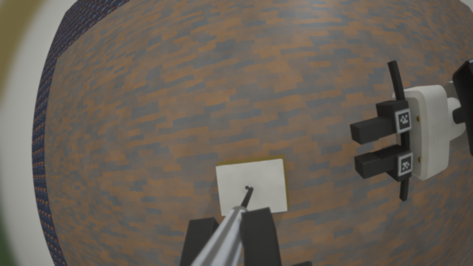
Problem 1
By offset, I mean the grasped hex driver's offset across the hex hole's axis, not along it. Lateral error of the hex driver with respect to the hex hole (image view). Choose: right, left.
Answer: Right
